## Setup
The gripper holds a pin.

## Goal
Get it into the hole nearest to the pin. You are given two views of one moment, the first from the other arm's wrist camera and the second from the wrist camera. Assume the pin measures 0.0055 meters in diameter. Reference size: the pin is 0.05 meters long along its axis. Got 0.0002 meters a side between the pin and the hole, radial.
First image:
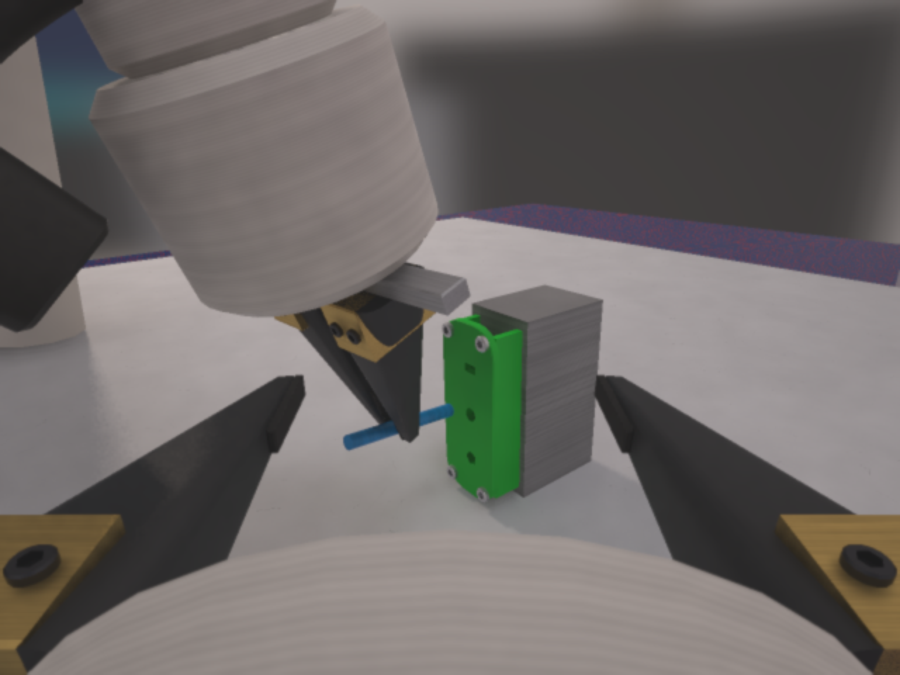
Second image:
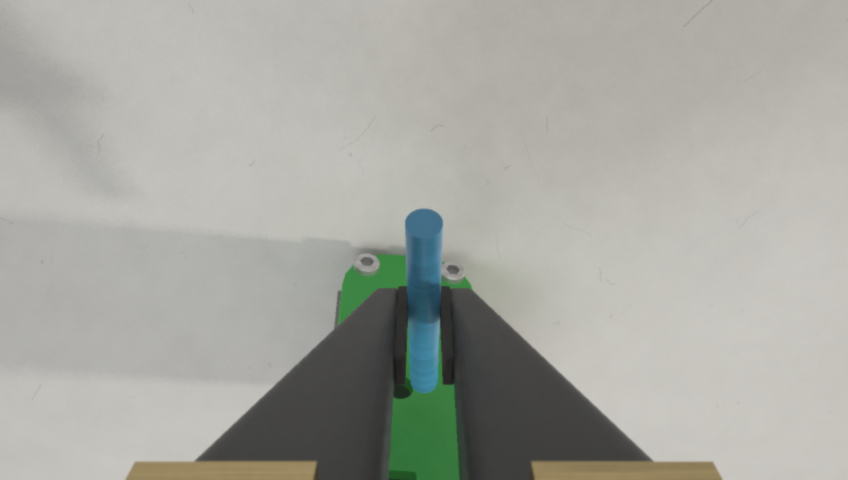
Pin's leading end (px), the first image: (449, 409)
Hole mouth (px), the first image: (470, 414)
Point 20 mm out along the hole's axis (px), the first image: (430, 430)
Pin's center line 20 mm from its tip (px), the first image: (412, 421)
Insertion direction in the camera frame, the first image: [0.80, -0.23, 0.56]
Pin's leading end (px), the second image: (424, 380)
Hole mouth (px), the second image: (399, 386)
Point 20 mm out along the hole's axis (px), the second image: (413, 327)
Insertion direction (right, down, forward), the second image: [-0.15, 0.71, 0.69]
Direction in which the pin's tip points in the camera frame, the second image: [0.00, 0.61, 0.79]
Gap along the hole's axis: 8 mm
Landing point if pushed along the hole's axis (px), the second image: (418, 402)
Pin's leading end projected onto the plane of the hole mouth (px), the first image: (464, 404)
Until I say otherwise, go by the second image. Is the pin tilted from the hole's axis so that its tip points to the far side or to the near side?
Far side
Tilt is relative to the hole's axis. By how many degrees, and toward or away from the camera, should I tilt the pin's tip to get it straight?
10 degrees, toward the camera.
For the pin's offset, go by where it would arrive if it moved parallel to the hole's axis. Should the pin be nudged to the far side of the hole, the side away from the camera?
Yes
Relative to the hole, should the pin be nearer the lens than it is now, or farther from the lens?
Farther
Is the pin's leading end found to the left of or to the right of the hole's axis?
Right
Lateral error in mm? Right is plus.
5 mm
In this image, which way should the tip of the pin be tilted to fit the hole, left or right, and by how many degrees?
Left, 7 degrees
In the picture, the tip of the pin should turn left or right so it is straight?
left
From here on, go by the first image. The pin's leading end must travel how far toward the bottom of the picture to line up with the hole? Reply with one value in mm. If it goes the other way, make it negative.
5
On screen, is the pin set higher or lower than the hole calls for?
higher
